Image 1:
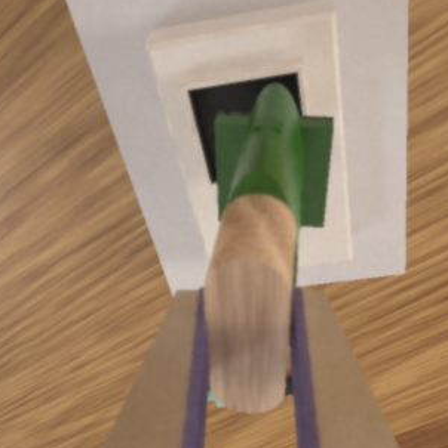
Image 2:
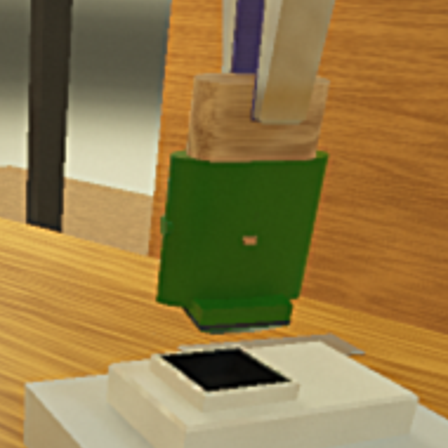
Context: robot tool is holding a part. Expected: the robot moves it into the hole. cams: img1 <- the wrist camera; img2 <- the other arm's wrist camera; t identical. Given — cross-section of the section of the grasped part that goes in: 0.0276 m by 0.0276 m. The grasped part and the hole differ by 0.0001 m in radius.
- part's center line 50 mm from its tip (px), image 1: (257, 276)
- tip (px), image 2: (224, 324)
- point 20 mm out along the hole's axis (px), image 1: (250, 168)
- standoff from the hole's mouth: 11.4 mm
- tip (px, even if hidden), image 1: (275, 156)

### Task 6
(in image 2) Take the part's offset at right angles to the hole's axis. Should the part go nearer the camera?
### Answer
Yes

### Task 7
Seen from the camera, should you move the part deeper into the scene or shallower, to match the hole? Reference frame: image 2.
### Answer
Shallower

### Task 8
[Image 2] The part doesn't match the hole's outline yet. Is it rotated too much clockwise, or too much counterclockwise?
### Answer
It's rotated too much clockwise.
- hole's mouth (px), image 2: (223, 368)
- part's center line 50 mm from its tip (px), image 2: (251, 153)

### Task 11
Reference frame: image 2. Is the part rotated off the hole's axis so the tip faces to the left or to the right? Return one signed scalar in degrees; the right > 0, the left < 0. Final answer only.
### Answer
0

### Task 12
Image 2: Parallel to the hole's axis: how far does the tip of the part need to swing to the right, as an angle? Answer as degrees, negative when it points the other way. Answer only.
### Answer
0
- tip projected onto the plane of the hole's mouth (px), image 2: (219, 360)
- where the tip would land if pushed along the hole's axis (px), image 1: (274, 136)
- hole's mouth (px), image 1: (251, 131)
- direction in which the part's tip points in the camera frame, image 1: [0.10, -0.62, 0.78]

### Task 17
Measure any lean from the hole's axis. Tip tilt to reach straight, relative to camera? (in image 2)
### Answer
6° toward the camera.

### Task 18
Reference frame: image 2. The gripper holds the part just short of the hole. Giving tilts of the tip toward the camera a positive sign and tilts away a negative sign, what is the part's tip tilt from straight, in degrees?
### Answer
-6°
